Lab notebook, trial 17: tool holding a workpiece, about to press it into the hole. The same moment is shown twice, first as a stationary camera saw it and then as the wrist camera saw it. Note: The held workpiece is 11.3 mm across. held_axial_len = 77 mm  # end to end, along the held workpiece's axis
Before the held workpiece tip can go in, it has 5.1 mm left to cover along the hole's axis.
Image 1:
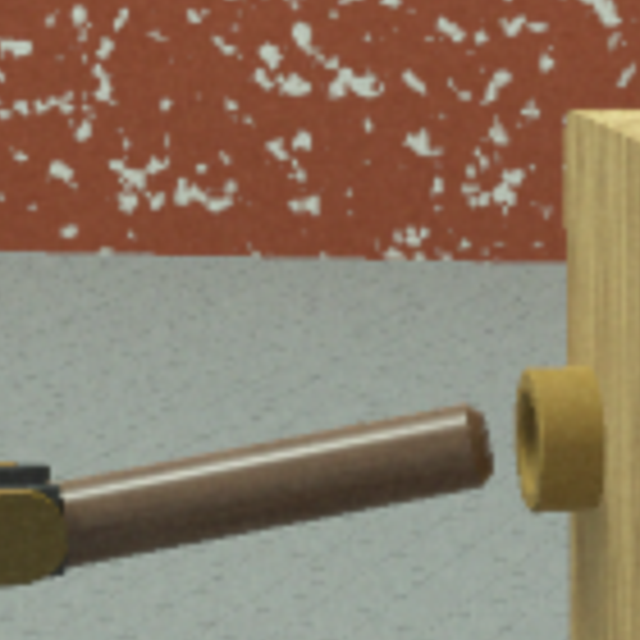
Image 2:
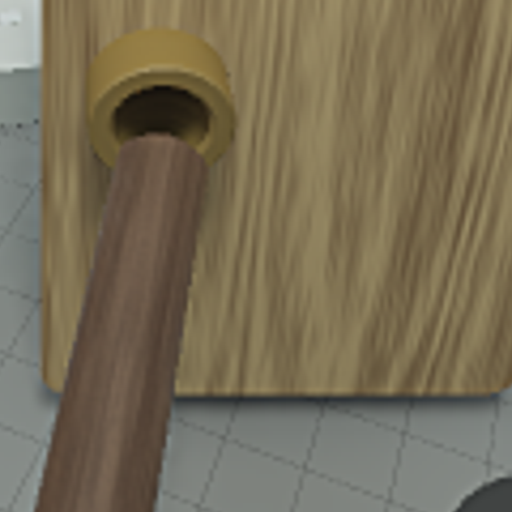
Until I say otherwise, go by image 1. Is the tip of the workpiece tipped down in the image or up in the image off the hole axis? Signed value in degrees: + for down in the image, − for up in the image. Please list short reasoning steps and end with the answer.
Tip at (487, 442)
50 mm back along its center line: (99, 518)
If it were straight, that would be at (88, 462)
The difference has a component of 57.3 px down in the image
At about 7.82 px/mm, that's 57.3 / 7.82 = 7.3 mm
Its rear end leans asin(7.3 / 50) = 8° that way, so its tip points up in the image
So: -8
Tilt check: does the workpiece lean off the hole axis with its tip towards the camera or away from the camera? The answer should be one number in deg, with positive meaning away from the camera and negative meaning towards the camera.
-15
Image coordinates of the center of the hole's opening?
(527, 441)
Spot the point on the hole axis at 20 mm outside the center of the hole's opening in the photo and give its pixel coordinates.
(371, 448)
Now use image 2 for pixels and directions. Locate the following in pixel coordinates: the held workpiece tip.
(164, 155)
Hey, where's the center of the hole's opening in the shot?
(161, 127)
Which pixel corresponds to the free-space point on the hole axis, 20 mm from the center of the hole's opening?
(177, 244)
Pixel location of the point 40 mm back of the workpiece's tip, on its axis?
(101, 477)
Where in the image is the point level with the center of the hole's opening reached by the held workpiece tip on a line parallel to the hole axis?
(160, 127)
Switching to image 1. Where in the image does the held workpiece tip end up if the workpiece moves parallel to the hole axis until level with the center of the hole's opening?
(527, 441)
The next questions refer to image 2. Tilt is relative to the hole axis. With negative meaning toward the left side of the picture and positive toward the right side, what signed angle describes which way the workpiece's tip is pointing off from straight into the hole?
+15°
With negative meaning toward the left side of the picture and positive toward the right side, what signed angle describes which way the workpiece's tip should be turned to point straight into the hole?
-15°
